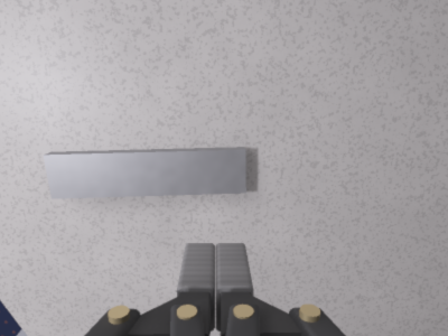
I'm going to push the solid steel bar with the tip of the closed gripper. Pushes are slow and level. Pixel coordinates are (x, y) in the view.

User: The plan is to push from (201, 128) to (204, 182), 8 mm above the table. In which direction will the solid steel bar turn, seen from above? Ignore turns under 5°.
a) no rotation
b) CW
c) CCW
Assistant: b
